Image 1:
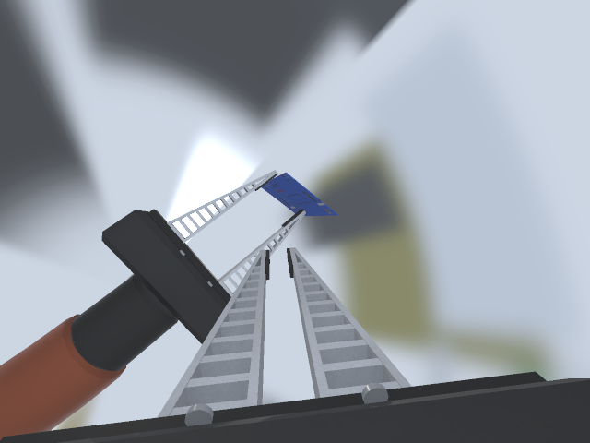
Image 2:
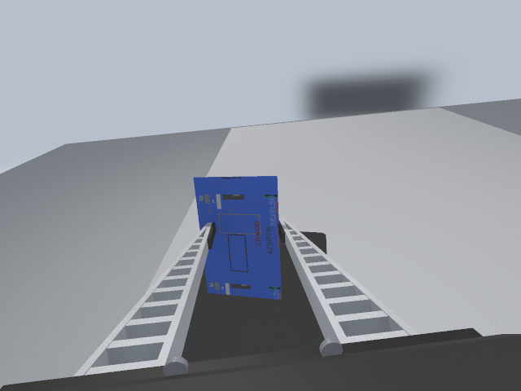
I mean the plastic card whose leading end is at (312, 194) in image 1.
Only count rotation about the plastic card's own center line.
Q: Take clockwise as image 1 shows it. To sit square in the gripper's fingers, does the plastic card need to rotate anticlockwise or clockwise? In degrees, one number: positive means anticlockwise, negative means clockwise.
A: -16.6
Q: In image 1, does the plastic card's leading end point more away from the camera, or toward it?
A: Toward
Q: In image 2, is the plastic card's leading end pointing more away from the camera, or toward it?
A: Away
